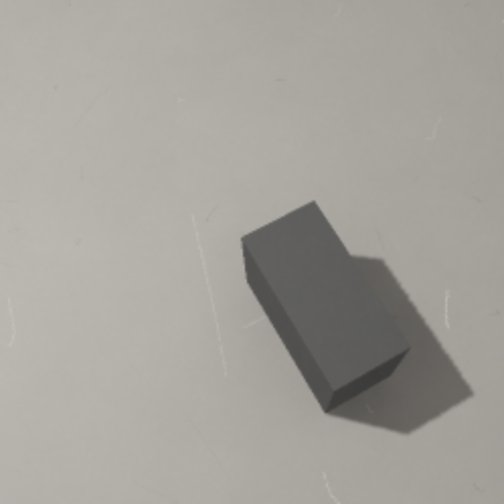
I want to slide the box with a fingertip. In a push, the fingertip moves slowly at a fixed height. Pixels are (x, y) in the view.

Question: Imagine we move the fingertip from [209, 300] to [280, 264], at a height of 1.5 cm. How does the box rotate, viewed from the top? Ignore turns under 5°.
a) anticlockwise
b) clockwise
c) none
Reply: b

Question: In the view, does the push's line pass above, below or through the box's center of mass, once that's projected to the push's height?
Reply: Above it

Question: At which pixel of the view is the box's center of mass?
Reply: [319, 310]
